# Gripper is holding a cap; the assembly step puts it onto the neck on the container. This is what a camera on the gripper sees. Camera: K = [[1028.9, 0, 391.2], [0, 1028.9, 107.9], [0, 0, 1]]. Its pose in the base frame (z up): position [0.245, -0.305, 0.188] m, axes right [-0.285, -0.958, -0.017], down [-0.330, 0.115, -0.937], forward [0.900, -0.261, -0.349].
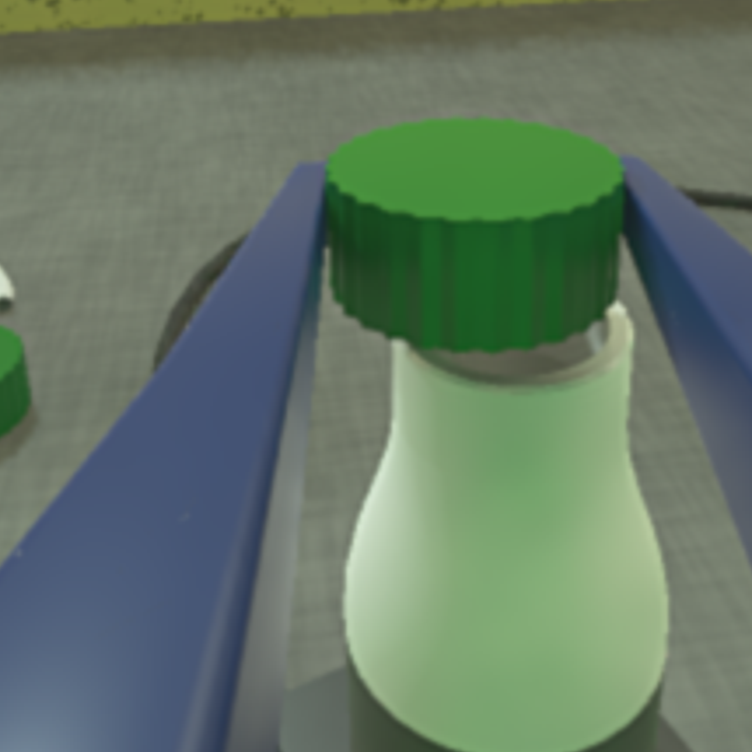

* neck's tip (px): (511, 318)
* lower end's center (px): (472, 279)
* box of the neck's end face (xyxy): [397, 262, 628, 386]
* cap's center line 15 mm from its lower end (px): (473, 183)
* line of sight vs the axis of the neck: 58°
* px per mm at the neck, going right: 6.7
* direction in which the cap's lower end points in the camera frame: [0.02, 0.96, 0.29]
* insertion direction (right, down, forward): [0.02, 0.94, 0.35]
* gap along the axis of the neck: 8 mm
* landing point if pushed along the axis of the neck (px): (471, 328)
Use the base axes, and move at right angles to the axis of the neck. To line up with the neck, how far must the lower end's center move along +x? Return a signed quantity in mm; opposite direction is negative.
1
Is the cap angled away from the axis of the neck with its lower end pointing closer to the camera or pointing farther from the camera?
closer
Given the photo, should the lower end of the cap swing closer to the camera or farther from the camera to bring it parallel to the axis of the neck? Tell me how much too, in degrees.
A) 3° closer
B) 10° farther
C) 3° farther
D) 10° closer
C
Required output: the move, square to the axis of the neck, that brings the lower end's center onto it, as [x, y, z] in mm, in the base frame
[0.8, -6.6, 0.0]
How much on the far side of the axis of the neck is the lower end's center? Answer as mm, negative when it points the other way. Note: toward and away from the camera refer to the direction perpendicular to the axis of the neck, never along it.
-3
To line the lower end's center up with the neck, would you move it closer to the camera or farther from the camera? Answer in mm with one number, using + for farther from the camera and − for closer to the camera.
3
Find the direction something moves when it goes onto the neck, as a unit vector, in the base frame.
[0.00, 0.00, -1.00]
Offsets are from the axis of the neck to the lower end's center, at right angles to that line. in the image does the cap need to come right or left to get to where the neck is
right
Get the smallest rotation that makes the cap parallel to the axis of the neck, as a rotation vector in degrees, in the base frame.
[-1, -3, 0]
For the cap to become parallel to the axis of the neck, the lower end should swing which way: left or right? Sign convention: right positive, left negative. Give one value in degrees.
0
